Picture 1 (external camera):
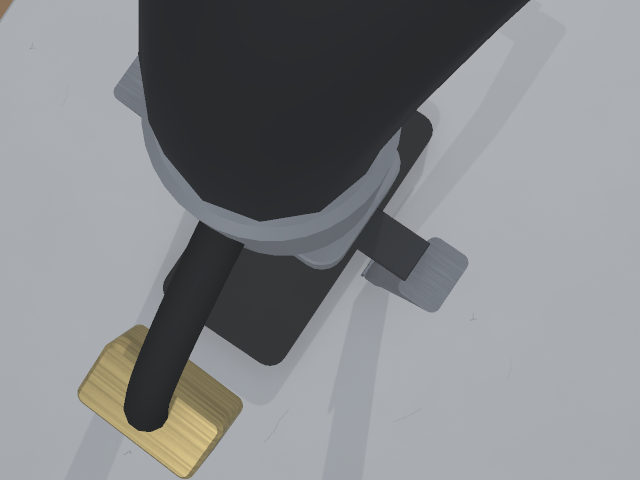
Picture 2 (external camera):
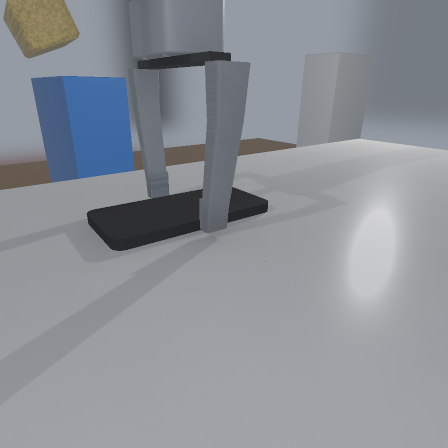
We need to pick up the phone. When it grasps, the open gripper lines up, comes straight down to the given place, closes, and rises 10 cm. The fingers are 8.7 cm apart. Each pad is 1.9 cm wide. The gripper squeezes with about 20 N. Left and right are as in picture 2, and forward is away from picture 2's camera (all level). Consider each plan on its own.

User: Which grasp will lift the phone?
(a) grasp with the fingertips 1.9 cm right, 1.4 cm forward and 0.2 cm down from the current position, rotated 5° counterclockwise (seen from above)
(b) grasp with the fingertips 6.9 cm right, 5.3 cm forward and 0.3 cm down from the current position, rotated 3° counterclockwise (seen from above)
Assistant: (a)
